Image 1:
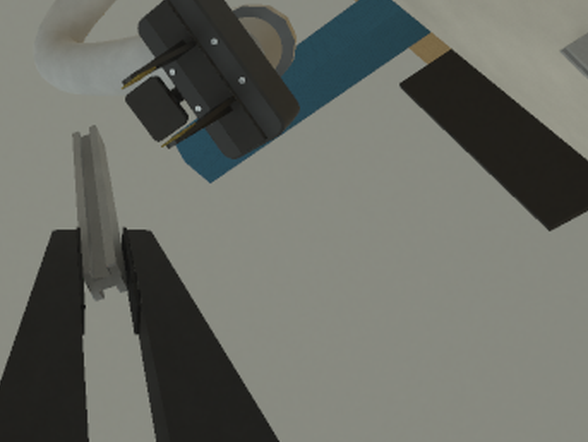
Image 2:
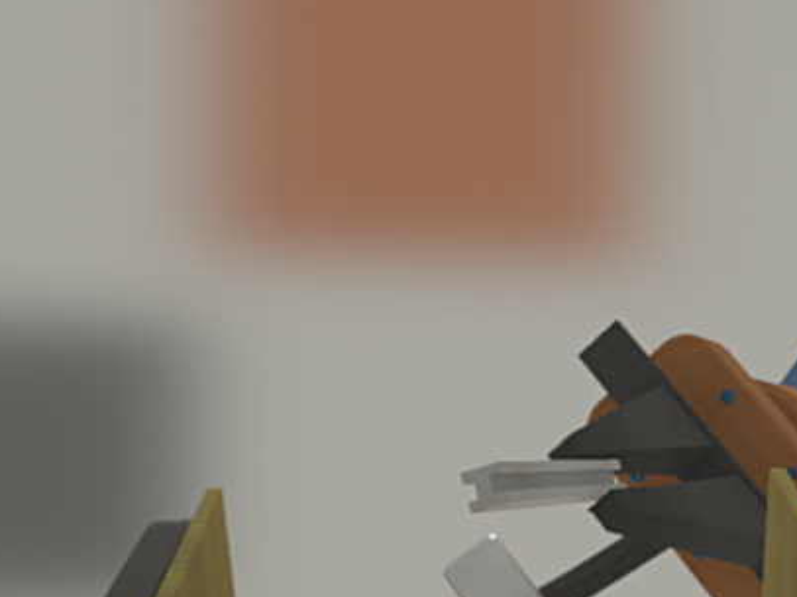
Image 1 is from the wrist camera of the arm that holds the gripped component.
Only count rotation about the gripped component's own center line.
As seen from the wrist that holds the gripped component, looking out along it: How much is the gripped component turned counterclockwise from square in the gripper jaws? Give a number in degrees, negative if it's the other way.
24
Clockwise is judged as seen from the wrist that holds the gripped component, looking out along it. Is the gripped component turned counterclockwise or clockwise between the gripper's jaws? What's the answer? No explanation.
counterclockwise
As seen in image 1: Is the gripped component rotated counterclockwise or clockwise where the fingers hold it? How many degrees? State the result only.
counterclockwise, 24°
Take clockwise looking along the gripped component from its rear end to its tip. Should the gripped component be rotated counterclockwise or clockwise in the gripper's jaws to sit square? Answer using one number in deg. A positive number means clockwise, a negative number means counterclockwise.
24
